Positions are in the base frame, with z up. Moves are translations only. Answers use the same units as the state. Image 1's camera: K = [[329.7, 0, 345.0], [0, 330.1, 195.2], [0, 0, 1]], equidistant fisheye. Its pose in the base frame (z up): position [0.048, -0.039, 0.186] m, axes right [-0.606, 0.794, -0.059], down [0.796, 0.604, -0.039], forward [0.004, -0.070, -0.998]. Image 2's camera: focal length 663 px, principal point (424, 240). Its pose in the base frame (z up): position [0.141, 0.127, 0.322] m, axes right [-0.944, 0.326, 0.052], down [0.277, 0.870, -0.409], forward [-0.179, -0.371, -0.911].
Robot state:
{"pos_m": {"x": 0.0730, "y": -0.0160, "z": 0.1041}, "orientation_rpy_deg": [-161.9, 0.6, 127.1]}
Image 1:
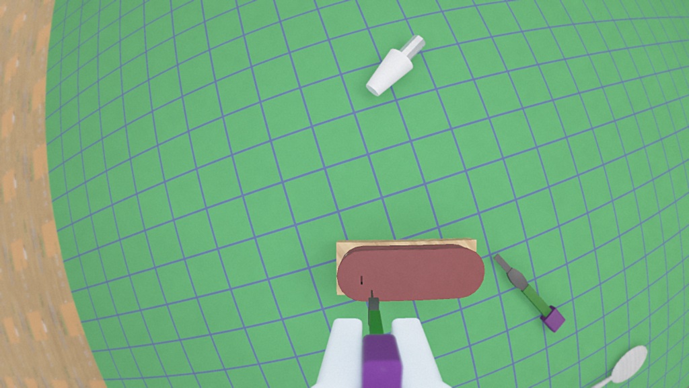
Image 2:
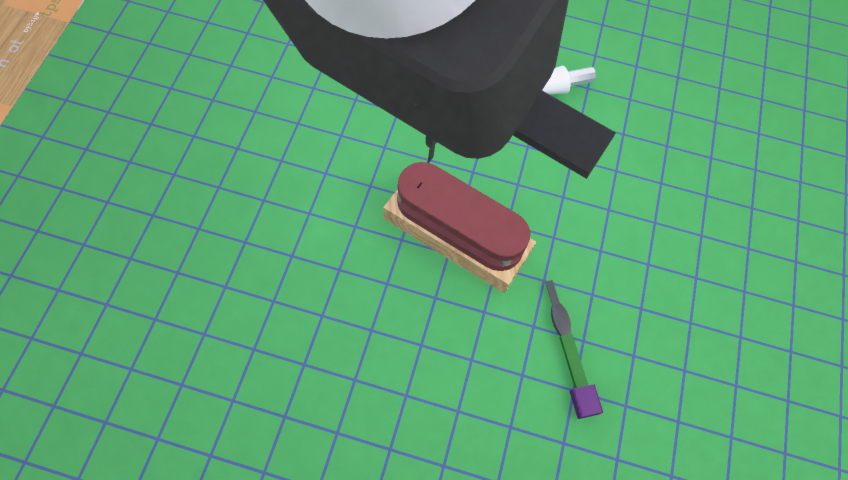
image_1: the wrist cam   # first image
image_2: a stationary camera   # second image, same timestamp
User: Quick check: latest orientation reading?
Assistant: [-161.9, 0.6, 127.1]

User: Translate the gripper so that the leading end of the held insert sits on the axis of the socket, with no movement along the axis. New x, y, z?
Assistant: {"x": 0.0758, "y": -0.0191, "z": 0.1041}
